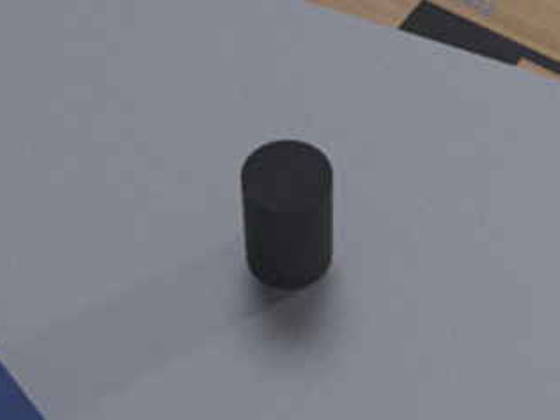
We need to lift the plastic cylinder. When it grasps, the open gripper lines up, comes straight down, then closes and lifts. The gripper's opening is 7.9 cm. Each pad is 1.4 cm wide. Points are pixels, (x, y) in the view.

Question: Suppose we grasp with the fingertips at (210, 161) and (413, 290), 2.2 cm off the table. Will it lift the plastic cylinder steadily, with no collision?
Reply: Yes
